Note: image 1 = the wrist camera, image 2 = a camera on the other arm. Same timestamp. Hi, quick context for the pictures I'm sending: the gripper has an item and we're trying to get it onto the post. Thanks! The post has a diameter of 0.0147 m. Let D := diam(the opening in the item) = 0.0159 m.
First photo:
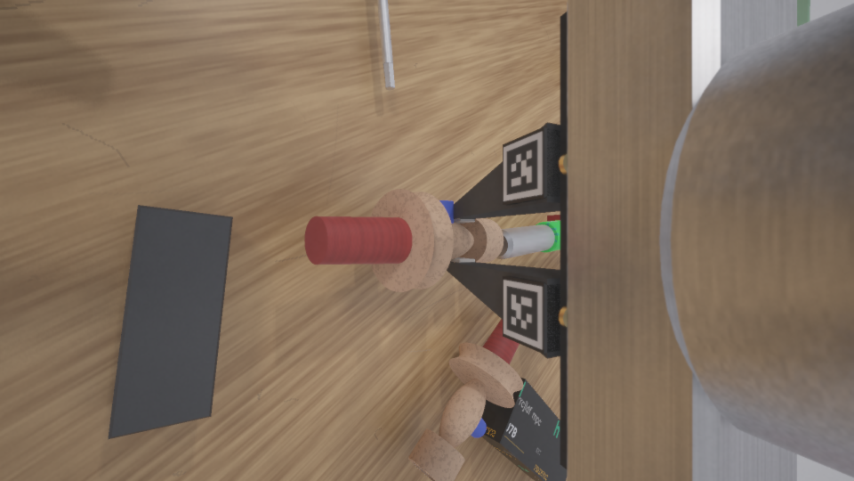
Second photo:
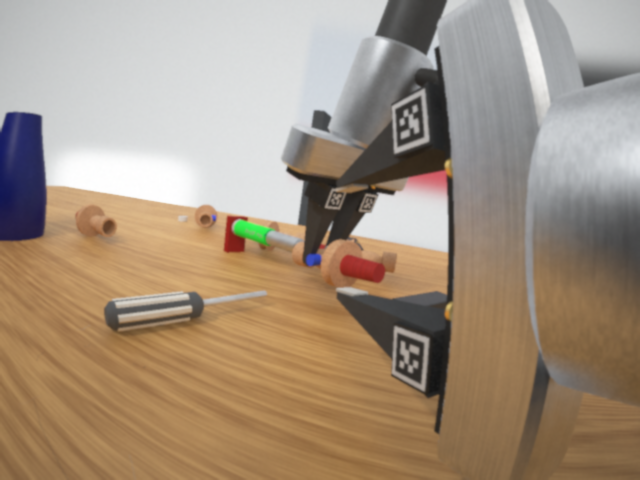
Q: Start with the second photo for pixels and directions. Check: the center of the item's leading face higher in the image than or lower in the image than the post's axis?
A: Lower

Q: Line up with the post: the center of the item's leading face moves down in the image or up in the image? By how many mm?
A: Up, 5 mm

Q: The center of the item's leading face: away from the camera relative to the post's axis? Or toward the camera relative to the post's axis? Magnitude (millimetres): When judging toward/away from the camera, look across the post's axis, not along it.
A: Toward, 1 mm

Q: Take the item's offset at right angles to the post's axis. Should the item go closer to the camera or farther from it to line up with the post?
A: Farther

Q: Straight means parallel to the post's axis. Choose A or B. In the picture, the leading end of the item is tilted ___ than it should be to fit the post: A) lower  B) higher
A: A

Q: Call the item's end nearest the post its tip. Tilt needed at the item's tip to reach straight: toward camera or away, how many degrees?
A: Toward, 6°

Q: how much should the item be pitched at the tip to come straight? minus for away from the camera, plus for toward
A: +6°
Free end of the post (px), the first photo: (498, 244)
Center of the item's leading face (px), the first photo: (484, 240)
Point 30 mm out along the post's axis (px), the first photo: (455, 251)
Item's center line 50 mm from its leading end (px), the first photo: (409, 240)
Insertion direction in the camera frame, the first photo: [0.74, -0.09, 0.66]
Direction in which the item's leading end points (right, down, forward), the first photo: [0.70, 0.00, 0.72]
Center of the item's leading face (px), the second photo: (301, 253)
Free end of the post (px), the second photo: (300, 247)
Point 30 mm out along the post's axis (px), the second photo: (325, 254)
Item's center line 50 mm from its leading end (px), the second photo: (341, 263)
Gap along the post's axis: 4 mm
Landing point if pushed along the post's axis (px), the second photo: (298, 252)
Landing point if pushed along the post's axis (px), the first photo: (490, 239)

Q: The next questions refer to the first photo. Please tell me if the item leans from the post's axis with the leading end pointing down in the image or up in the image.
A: Down

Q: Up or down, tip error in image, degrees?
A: Down 5°

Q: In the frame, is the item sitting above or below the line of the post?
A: Above

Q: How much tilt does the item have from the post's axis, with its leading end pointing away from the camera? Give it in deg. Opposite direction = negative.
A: 5

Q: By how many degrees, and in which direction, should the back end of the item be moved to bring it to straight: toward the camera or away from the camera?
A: 5°, away from the camera
